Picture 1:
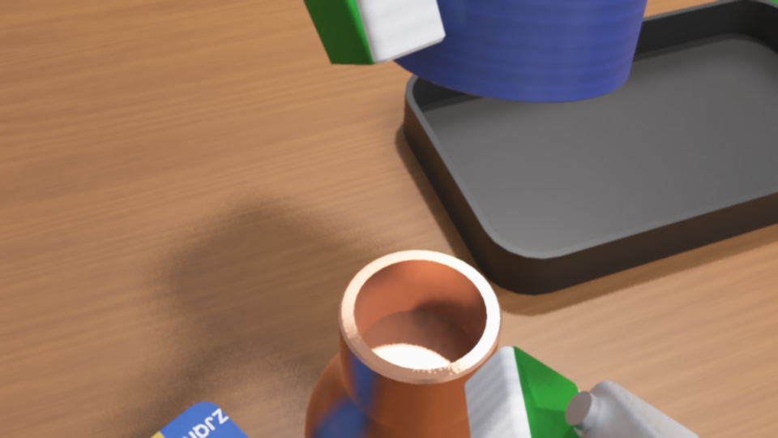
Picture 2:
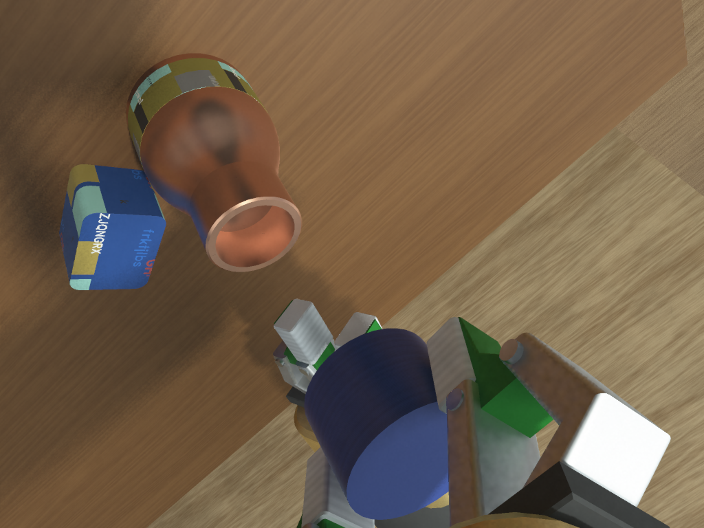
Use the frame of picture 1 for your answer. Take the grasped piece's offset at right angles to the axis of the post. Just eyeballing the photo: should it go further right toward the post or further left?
It should go further left.
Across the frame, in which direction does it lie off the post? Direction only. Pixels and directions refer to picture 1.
right
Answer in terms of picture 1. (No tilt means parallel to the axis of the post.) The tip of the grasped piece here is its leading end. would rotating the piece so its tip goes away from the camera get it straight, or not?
yes
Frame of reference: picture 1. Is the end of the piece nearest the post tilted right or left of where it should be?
left
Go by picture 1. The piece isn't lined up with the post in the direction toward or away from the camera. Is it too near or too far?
Too far
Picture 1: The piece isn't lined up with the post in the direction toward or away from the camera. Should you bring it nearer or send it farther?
Nearer
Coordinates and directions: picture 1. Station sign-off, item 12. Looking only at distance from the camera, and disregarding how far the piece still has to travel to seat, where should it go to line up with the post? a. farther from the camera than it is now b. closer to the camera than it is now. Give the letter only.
b
